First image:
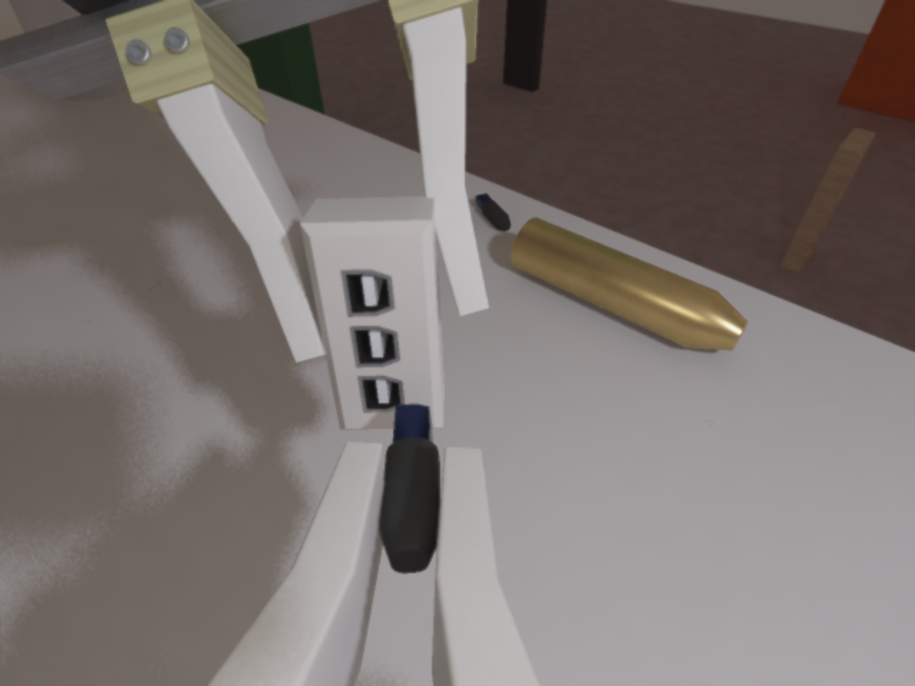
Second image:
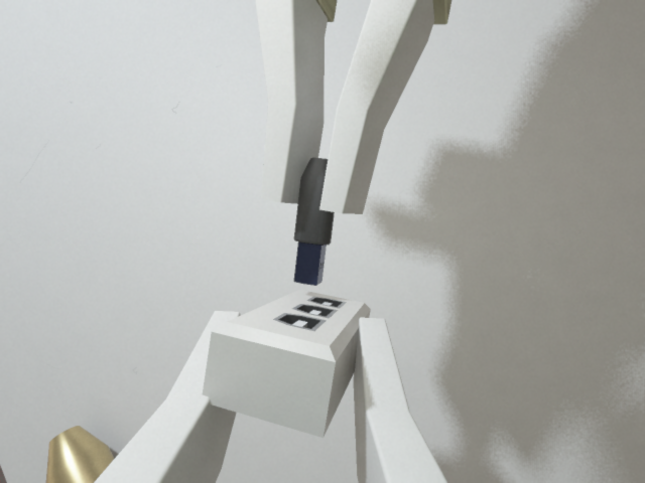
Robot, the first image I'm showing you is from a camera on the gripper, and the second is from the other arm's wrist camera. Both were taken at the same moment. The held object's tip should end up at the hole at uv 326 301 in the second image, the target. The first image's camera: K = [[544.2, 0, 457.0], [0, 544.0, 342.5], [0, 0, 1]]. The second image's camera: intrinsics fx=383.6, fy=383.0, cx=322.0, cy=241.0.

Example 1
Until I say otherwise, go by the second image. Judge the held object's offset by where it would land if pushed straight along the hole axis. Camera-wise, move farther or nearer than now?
Nearer
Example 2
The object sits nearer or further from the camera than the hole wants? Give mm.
Further, 5 mm.
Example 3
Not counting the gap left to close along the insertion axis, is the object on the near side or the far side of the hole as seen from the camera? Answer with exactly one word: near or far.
far
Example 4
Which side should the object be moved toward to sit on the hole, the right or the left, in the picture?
right
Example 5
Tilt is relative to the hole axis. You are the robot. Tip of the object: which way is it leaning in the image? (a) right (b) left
a
